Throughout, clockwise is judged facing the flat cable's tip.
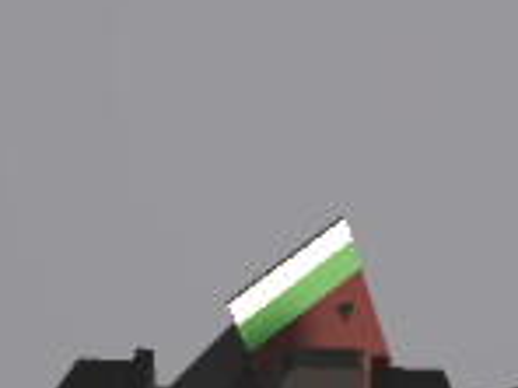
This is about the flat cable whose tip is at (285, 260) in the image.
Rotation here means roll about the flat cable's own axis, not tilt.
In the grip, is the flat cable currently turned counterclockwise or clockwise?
counterclockwise
